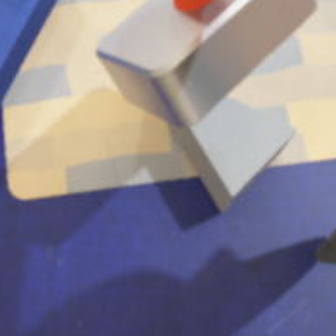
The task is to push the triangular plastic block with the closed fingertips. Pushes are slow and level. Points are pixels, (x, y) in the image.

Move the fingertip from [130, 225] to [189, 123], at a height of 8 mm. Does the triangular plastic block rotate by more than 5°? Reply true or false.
true
